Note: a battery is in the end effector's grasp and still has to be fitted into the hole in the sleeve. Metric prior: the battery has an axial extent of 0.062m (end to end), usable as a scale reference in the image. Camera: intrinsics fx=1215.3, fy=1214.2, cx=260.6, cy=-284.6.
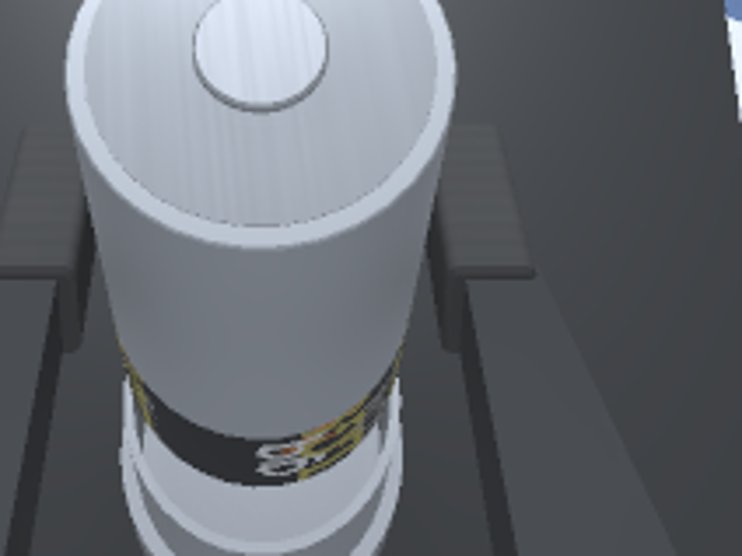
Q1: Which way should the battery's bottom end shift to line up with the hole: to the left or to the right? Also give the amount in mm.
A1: 0.0 mm
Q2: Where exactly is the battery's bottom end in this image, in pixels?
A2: [261, 328]
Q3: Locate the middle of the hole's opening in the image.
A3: [261, 391]
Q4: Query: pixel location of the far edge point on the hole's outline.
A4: [261, 261]
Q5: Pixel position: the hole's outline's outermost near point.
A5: [262, 542]
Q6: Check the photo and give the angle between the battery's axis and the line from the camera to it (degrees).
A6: 20°
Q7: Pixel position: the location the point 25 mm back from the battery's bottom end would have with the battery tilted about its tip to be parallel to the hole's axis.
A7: [261, 238]
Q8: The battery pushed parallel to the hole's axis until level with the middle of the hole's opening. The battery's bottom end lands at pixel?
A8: [261, 389]
